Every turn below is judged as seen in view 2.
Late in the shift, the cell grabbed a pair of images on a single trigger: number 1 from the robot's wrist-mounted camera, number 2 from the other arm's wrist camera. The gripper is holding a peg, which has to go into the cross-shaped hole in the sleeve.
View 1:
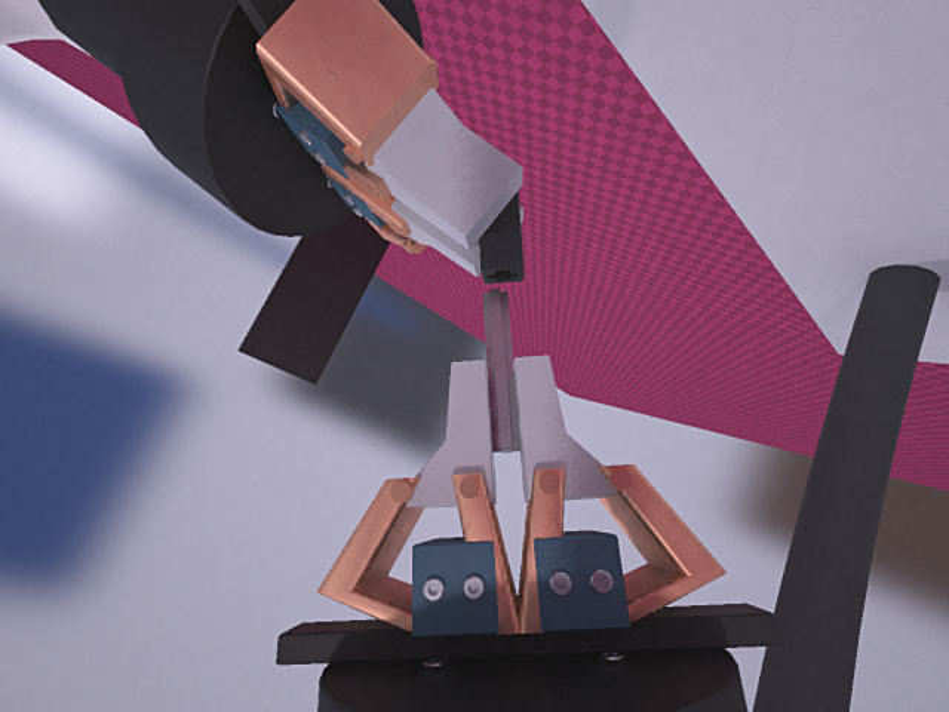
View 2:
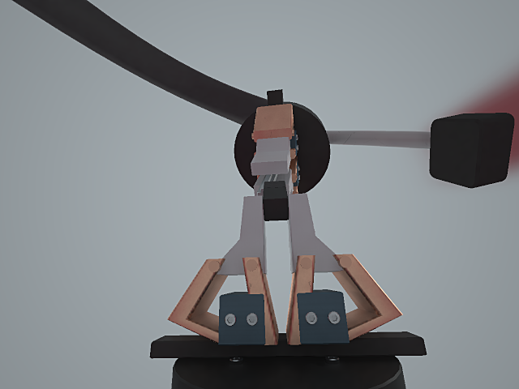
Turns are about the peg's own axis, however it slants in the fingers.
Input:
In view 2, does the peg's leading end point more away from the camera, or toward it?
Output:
Toward
